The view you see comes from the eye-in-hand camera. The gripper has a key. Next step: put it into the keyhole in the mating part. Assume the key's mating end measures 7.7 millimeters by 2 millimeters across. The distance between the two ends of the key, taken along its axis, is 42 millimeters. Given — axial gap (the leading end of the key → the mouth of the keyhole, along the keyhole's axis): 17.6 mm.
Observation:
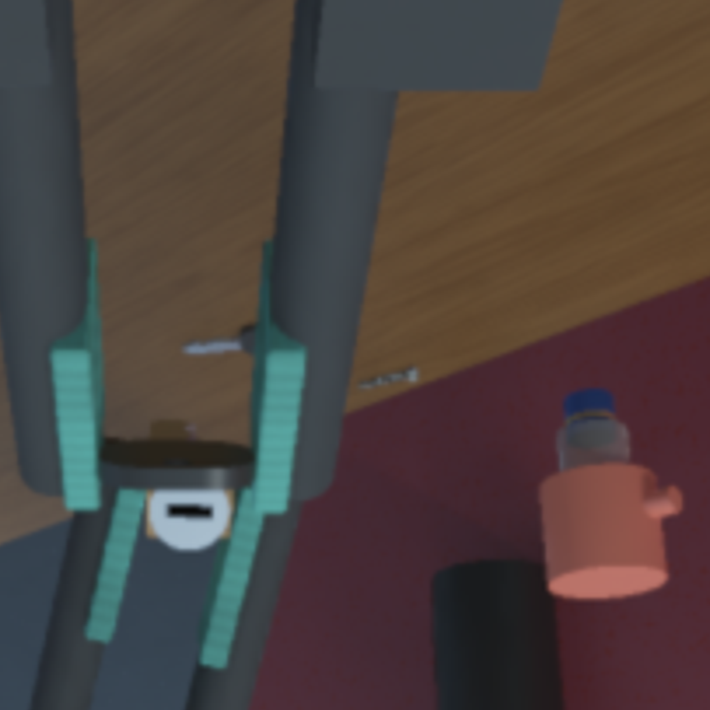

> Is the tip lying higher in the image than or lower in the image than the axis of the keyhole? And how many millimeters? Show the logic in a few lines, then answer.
Tip at [174, 425], keyhole at [189, 511]
Gap along the axis ≈ 17.6 mm
Pushed straight in, it lands at [175, 407]
Its miss has a component of 104.1 px up in the image
Scale that way ≈ 5.72 px/mm
Offset = 104.1 / 5.72 = 18.2 mm
Answer: 18.2 mm higher

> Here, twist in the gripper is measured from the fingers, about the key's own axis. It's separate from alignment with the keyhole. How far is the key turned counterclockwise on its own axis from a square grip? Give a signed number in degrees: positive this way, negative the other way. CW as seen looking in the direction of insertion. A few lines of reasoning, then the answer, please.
Across its tip, its midline runs from [167, 425] to [181, 425]
Square in the fingers, that would run from [167, 425] to [181, 425]
So it's rolled about 0°
Answer: 0

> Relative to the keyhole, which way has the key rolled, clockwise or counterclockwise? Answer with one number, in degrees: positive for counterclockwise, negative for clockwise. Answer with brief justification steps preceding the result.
Across its tip, its midline runs from [167, 425] to [181, 425]
Matched to the keyhole, that would run from [167, 425] to [181, 425]
So it's rolled about 0°
Answer: 0

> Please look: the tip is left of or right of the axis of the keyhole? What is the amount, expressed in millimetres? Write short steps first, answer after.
Tip at [174, 425], keyhole at [189, 511]
Gap along the axis ≈ 17.6 mm
Pushed straight in, it lands at [175, 407]
Its miss has a component of 14.5 px left
Scale that way ≈ 5.83 px/mm
Offset = 14.5 / 5.83 = 2.5 mm
Answer: 2.5 mm left
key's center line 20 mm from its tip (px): [175, 449]
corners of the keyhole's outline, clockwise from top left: [165, 503], [212, 504], [212, 518], [165, 518]
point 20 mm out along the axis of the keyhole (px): [189, 540]
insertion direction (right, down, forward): [0.02, -0.24, 0.97]
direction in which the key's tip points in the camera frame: [0.01, -0.24, 0.97]
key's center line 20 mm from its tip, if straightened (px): [174, 449]
